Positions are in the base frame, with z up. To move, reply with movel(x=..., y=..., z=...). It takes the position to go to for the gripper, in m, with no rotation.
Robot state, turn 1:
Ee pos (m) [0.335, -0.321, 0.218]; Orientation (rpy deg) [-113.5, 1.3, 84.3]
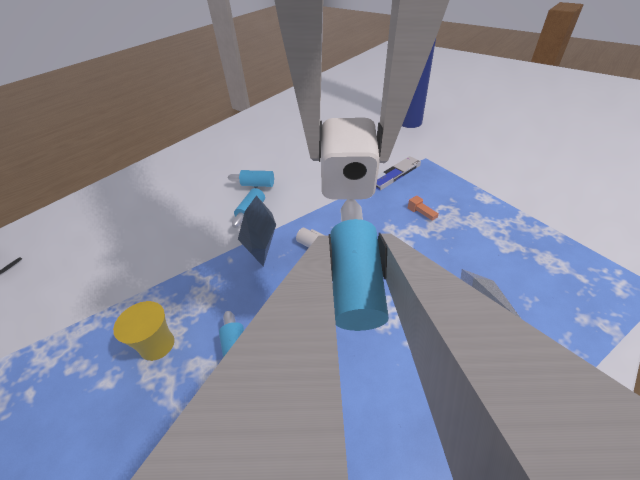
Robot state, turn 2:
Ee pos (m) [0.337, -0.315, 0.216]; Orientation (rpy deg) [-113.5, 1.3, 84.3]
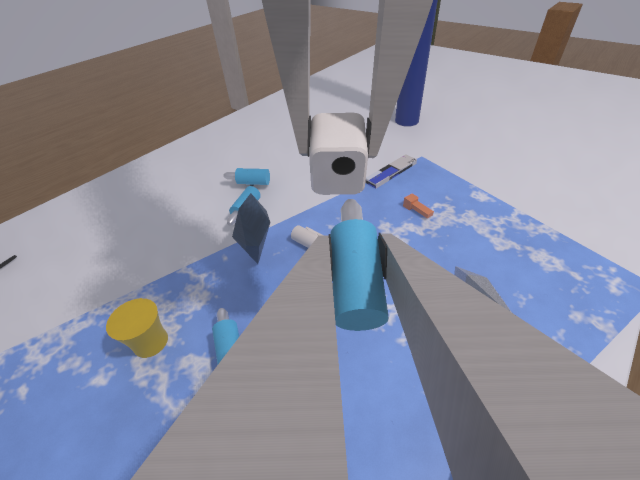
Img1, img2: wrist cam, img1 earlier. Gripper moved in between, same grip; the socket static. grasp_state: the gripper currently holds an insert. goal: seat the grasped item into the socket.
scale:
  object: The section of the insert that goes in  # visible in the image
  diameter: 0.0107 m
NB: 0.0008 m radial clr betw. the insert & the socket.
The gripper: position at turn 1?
[0.335, -0.321, 0.218]
